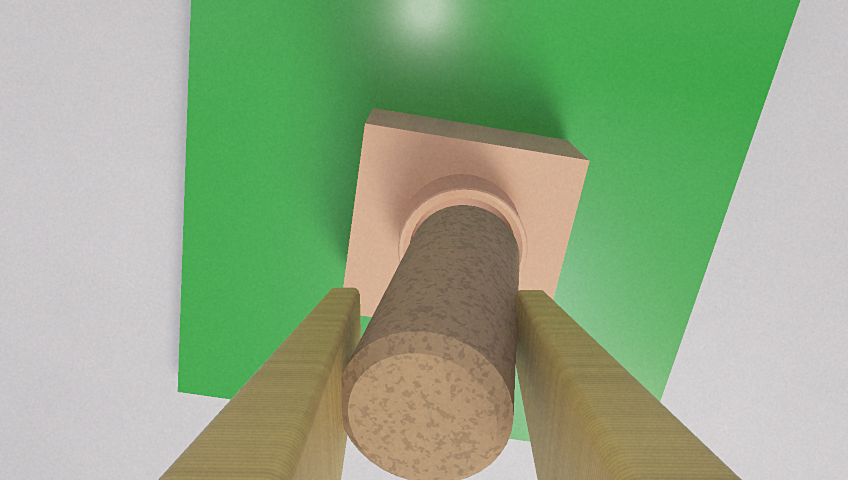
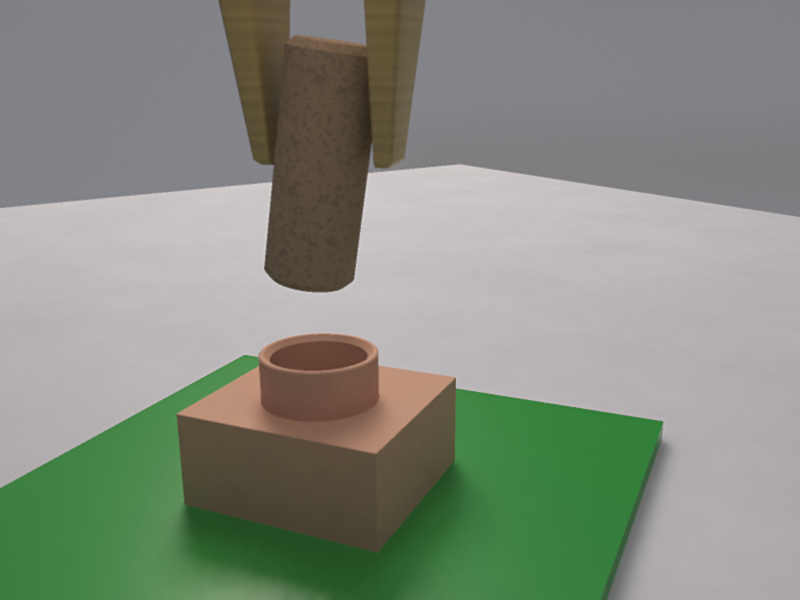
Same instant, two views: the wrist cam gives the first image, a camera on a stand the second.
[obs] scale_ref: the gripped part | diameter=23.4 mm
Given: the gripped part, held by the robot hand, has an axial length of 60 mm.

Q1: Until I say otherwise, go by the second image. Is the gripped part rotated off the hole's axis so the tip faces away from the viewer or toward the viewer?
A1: Away
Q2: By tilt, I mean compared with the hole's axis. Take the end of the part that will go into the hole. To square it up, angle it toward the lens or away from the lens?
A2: Toward the lens
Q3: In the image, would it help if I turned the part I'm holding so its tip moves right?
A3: Yes
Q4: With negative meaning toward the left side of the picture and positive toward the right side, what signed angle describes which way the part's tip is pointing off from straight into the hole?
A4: -8°
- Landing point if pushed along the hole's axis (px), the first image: (459, 221)
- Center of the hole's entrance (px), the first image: (462, 251)
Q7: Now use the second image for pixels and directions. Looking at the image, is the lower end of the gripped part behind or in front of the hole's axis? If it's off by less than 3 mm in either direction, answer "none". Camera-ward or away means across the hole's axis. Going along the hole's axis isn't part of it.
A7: In front
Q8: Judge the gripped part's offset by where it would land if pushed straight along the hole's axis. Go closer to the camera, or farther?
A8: Farther.
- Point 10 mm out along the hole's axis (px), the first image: (465, 266)
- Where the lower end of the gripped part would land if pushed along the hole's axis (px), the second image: (311, 361)
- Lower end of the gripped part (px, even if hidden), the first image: (465, 254)
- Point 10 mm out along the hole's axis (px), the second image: (317, 316)
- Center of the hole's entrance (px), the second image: (318, 351)
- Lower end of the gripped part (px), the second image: (308, 279)
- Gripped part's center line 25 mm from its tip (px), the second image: (319, 185)
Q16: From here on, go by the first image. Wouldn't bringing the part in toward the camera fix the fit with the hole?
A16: No
